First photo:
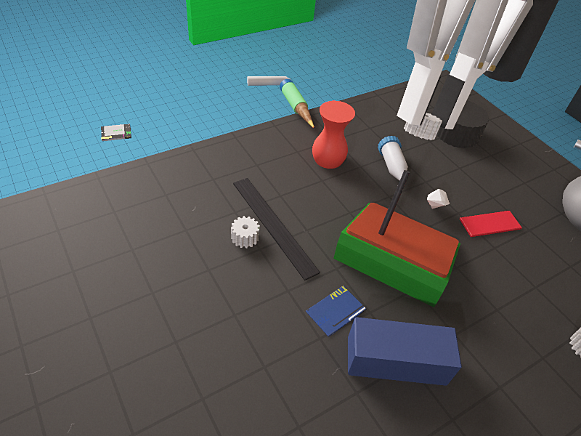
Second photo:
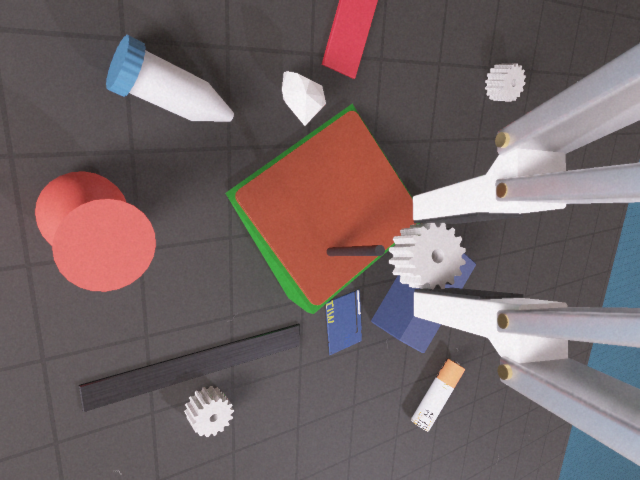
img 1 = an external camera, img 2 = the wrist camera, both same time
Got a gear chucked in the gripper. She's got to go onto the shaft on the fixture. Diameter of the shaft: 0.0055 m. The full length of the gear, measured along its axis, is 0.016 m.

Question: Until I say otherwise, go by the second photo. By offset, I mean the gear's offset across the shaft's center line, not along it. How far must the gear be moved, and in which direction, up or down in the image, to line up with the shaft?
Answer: 2.9 mm up
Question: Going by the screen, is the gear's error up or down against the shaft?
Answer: The error is down on the screen.
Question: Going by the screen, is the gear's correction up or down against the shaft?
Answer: The correction is up on the screen.
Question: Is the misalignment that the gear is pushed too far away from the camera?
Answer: No
